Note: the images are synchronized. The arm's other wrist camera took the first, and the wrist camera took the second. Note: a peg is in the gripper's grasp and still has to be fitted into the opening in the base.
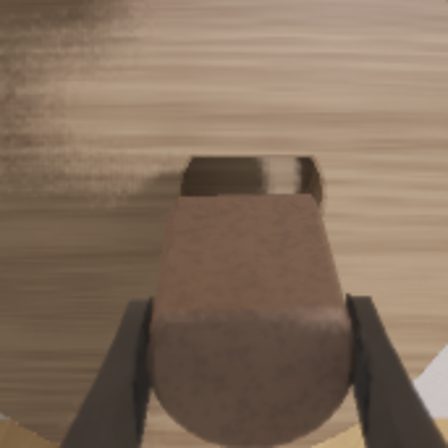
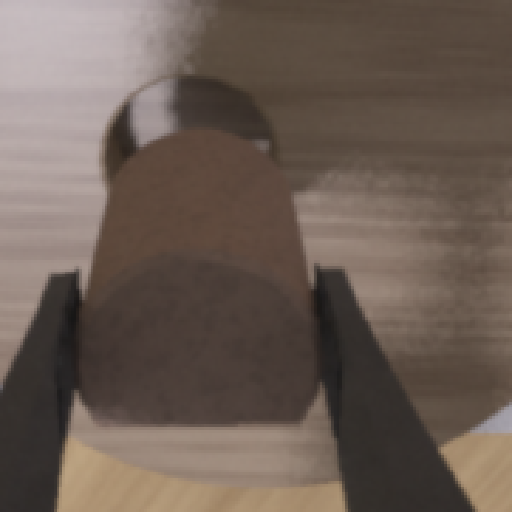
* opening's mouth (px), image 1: (251, 197)
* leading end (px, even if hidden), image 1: (245, 235)
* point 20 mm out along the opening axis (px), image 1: (254, 228)
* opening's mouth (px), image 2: (190, 161)
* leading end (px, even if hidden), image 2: (200, 218)
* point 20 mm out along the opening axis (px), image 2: (187, 196)
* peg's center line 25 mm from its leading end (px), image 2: (199, 276)
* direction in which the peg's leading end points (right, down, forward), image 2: [0.03, -0.39, 0.92]
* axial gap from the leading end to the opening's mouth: 2.7 cm
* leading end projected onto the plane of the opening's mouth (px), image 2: (202, 168)
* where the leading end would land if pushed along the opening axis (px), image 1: (241, 192)
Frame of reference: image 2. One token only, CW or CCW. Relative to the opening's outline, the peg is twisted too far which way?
CCW
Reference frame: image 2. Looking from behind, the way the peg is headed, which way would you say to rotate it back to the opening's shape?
Clockwise.
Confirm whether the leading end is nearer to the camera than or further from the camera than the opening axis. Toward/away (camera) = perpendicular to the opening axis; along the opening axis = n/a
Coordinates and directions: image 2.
further
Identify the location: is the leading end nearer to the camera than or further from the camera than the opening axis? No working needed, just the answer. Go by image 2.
further
